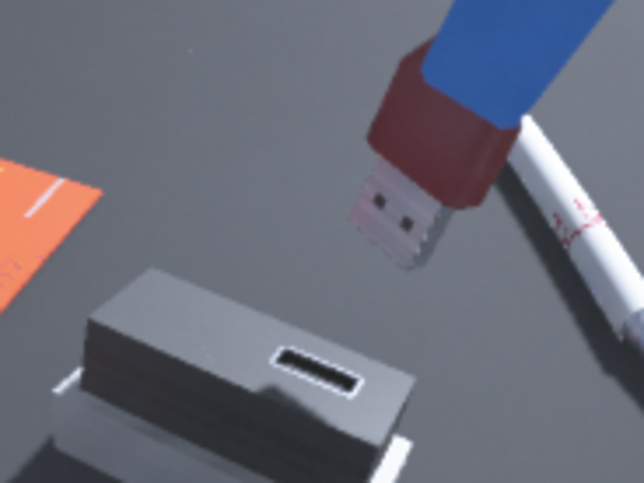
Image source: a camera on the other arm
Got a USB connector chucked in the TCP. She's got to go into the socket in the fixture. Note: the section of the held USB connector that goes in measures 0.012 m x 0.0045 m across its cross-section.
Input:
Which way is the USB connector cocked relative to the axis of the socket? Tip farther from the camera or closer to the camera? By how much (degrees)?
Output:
2° farther
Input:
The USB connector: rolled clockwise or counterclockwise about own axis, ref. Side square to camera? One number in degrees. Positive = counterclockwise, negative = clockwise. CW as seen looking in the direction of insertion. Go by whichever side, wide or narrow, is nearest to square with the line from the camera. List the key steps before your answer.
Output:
Across its tip, its midline runs from [356, 218] to [416, 270]
Square to the camera, that would run from [347, 223] to [423, 263]
So it's rolled about 28° clockwise
Answer: -28
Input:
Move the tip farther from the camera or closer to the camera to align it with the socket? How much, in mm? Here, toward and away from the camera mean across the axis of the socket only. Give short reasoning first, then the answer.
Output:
Tip at [385, 243], socket at [317, 370]
Gap along the axis ≈ 21.3 mm
Pushed straight in, it lands at [347, 366]
Its miss has a component of 13.0 px farther from the camera
Scale that way ≈ 3.75 px/mm
Offset = 13.0 / 3.75 = 3.5 mm
Answer: 3.5 mm closer
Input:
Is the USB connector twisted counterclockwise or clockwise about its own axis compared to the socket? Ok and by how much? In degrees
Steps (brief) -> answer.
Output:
Across its tip, its midline runs from [356, 218] to [416, 270]
Matched to the socket, that would run from [348, 222] to [423, 265]
So it's rolled about 23° clockwise
Answer: 23° clockwise
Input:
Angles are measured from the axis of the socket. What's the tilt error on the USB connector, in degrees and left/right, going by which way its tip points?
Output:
9° left
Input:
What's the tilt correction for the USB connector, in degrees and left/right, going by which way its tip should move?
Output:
9° right
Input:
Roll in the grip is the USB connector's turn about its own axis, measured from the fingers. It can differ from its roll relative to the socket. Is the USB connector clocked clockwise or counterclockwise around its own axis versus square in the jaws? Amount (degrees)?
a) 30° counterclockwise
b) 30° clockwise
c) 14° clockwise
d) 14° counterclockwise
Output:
b
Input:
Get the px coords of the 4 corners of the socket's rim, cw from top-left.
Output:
[285, 347], [360, 379], [350, 395], [272, 362]
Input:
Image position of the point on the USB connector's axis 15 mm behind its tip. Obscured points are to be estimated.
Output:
[431, 153]
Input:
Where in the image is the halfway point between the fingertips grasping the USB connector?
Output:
[466, 91]
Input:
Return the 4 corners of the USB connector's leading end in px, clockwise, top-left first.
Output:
[346, 220], [366, 216], [425, 267], [406, 272]
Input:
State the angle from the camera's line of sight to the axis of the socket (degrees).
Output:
56
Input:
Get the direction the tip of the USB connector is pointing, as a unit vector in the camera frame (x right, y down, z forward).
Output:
[-0.30, 0.76, 0.58]
